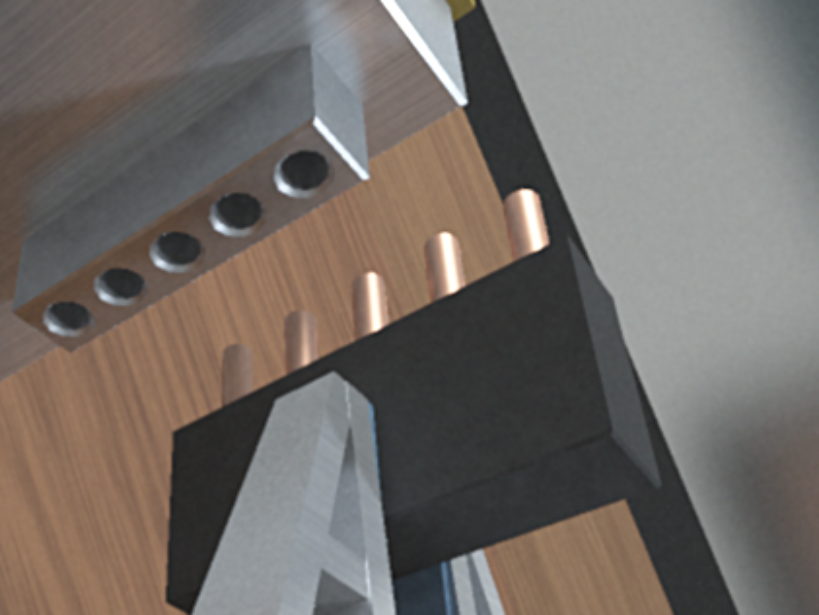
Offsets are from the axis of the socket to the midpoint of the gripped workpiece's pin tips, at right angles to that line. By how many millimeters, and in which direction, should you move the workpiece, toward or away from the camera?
2.7 mm away from the camera

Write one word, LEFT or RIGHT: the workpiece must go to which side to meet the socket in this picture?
LEFT

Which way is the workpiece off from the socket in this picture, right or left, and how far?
Right, 18.7 mm
